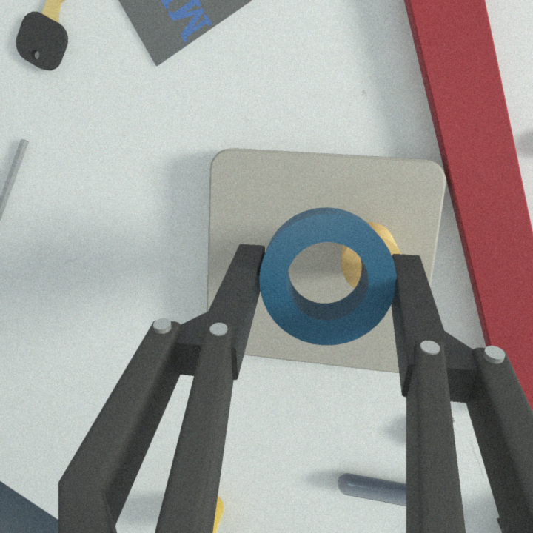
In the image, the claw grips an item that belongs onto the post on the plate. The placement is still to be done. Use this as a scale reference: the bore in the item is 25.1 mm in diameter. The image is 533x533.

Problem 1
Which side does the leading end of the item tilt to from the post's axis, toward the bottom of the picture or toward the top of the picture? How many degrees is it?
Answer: 1 degree down

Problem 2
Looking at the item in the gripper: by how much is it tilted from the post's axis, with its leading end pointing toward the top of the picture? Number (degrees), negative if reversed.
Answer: -1

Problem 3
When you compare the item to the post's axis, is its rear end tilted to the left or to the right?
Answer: right

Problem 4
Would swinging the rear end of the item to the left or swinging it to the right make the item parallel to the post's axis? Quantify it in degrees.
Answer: 5 degrees left
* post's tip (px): [371, 265]
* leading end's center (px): [324, 268]
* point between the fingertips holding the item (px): [326, 263]
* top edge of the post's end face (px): [373, 235]
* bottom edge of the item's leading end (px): [323, 326]
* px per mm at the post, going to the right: 2.9

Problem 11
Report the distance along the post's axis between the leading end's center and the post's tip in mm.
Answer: Can't tell exactly from nearly end-on: roughly 0 to 14 mm. A look from the side would settle it.
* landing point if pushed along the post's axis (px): [325, 262]
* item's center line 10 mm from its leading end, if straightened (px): [323, 276]
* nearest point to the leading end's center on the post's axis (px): [373, 271]
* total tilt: 5 degrees
